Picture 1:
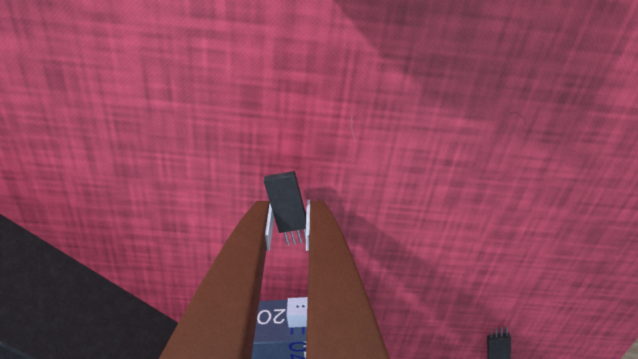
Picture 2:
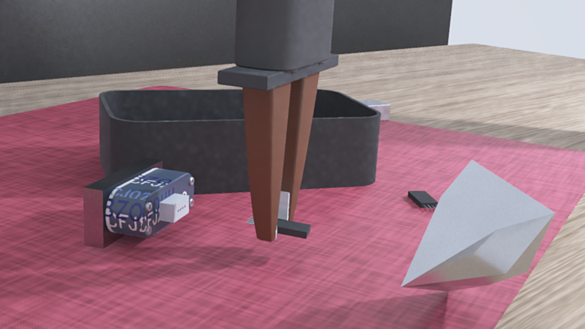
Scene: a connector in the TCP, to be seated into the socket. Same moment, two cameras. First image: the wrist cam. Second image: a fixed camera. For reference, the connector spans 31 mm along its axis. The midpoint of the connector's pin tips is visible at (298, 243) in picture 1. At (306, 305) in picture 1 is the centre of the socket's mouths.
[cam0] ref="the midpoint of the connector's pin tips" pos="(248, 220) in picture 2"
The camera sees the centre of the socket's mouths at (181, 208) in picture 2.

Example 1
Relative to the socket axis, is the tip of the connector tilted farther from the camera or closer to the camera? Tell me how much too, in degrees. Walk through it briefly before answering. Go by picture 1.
If it were straight, the connector would be seen about 48° from end-on
It's seen about 54° from end-on
Its back end leans 54 - 48 = 6° farther from the camera, so its tip points closer to the camera
=> closer, 6 degrees

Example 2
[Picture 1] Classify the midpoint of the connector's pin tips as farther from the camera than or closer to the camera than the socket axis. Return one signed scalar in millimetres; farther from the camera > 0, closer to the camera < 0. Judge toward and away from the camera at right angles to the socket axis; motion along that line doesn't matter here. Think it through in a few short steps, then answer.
Picture 1: tip at (298, 243), socket at (306, 305)
Picture 2: tip at (248, 220), socket at (181, 208)
Let g be the gap along the axis, d the offset away from picture 1's camera, and s the offset to the right in picture 1
s ≈ 0.0 mm
In picture 1 it looks 23.5 mm out along the axis: 0.64 g + 0.77 d = 23.5
In picture 2 it looks 33.3 mm out along the axis: 0.91 g + 0.19 d - 0.36 s = 33.3
Solving: g = 36.6 mm, d = 0.1 mm
=> 0.1

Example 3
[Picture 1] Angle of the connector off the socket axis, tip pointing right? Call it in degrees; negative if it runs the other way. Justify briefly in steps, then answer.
Tip at (298, 243)
30 mm back along its center line: (279, 176)
If it were straight, that would be at (289, 179)
The difference has a component of 9.4 px left
At about 2.85 px/mm, that's 9.4 / 2.85 = 3.3 mm
Its back end leans asin(3.3 / 30) = 6° that way, so its tip points right
=> 6
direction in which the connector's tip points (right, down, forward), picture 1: [0.19, 0.85, 0.48]
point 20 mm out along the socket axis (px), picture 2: (217, 214)
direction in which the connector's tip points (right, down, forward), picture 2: [-0.97, -0.18, 0.15]
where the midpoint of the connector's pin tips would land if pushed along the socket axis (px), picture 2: (181, 209)
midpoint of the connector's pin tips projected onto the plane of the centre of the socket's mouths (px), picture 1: (306, 305)
